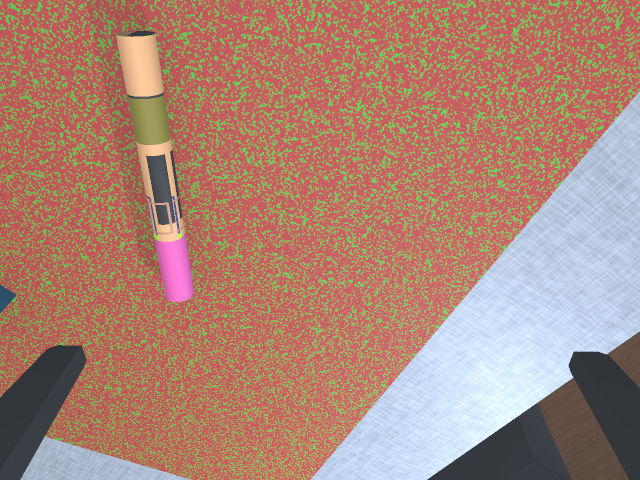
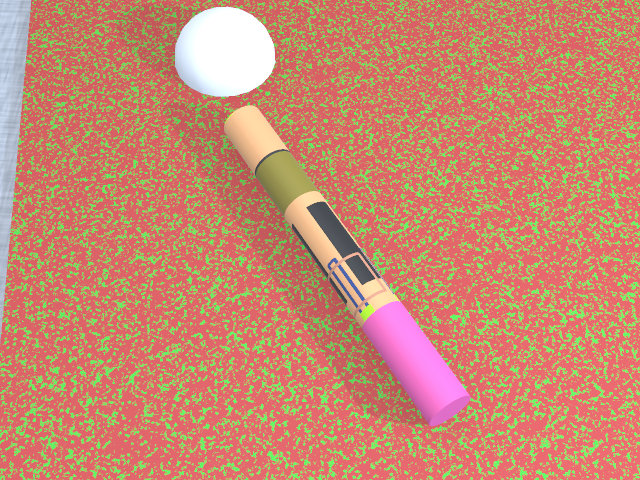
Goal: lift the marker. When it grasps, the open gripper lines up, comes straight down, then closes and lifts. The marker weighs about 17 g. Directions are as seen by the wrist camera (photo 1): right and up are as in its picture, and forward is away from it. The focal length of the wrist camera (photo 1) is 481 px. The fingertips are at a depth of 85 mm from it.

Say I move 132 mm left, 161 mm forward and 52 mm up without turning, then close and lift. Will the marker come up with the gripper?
No

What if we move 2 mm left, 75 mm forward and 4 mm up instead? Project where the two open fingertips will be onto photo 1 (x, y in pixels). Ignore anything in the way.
[188, 287] and [446, 290]

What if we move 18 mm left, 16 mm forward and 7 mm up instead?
[34, 300] and [442, 305]

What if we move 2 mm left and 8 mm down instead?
[73, 397] and [560, 403]

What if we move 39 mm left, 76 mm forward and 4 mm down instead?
[78, 312] and [335, 315]
